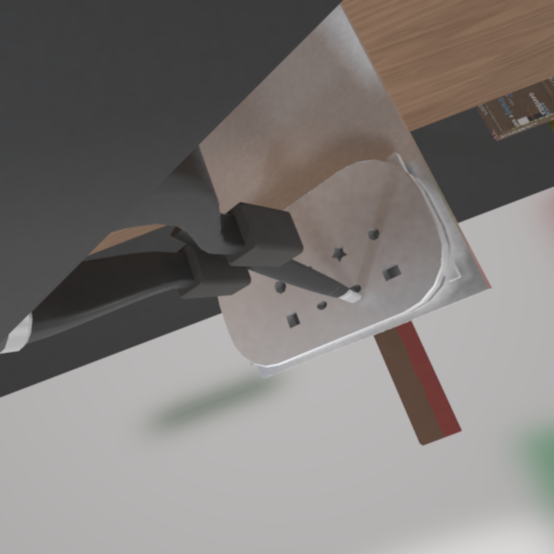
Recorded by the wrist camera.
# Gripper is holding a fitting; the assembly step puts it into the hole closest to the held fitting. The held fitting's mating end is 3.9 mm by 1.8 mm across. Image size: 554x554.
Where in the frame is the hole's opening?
[354, 289]
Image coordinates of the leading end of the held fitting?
[356, 298]
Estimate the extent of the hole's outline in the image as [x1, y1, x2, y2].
[348, 284, 361, 295]
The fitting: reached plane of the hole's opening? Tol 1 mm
yes
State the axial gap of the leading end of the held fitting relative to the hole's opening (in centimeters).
0.06
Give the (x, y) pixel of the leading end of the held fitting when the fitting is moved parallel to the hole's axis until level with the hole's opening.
[356, 298]
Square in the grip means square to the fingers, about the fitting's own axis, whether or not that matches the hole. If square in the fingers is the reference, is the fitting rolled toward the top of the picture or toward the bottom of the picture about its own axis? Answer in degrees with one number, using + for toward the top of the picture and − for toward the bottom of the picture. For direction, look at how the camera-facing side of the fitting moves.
4
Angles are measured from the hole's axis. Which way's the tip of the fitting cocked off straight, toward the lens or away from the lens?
Toward
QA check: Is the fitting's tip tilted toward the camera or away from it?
The tip is tilted 5° toward the camera.
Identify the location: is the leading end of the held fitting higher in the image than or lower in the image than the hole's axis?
lower
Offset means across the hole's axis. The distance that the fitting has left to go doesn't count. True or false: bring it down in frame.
False
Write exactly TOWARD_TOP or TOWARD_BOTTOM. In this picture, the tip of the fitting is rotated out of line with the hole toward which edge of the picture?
TOWARD_BOTTOM
